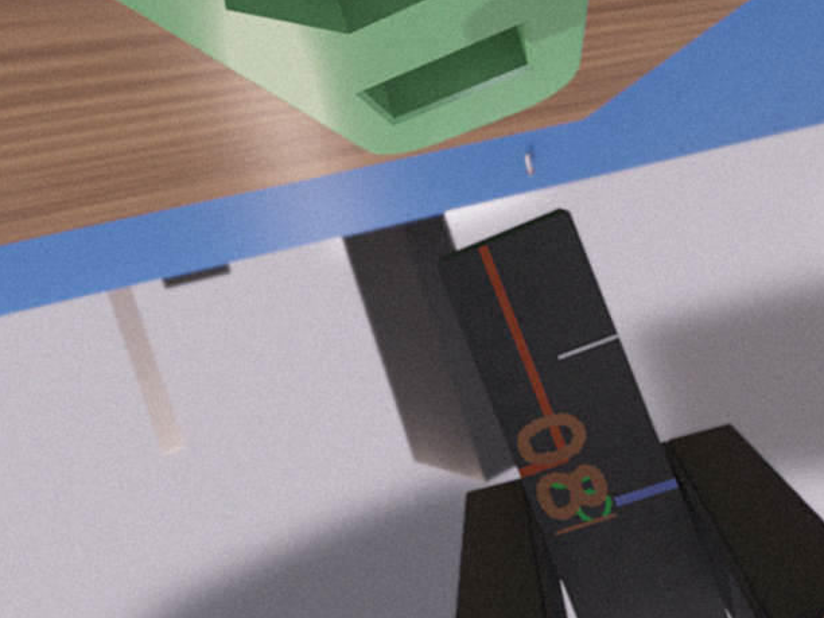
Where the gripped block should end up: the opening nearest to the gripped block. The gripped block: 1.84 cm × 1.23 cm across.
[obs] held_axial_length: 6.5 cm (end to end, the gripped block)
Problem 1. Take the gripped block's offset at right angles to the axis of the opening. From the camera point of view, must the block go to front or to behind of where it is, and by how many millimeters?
To front, 1.0 mm
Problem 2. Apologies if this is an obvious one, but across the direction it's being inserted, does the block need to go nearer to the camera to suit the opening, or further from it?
nearer
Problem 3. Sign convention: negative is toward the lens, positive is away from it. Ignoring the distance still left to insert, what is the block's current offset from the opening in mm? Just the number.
1.0
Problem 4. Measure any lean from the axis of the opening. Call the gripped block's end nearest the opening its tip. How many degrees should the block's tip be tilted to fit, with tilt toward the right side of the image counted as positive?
4°
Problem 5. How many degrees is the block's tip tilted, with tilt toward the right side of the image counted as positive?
-4°
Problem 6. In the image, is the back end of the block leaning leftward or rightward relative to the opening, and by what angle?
Rightward, 4°
